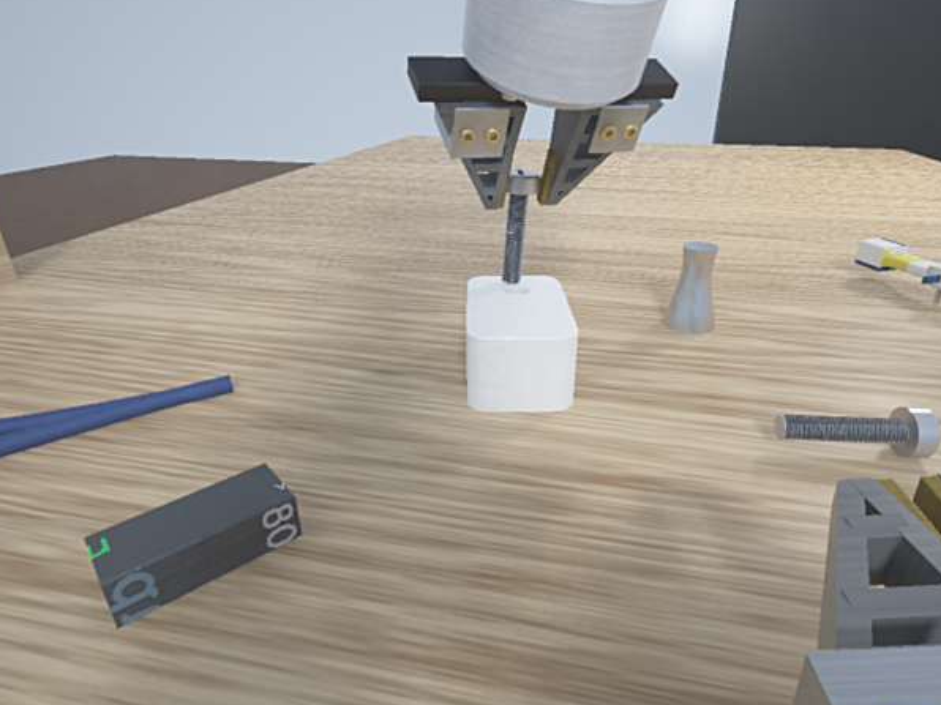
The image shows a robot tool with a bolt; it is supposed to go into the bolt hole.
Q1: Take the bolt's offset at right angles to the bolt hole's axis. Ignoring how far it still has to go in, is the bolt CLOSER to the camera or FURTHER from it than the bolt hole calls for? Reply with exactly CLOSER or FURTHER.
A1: FURTHER
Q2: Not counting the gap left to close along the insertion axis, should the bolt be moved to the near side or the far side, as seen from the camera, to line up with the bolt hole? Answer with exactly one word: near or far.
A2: near
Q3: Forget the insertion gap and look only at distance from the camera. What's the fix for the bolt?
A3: Move it toward the camera.
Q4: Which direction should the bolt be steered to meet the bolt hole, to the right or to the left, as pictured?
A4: It should be steered to the right.
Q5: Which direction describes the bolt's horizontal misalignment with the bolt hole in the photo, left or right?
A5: Left
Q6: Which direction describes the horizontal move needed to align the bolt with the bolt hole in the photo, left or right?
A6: Right
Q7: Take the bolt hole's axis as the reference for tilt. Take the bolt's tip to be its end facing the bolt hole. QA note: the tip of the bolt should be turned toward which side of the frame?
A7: Right
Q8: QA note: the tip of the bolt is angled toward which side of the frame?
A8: Left
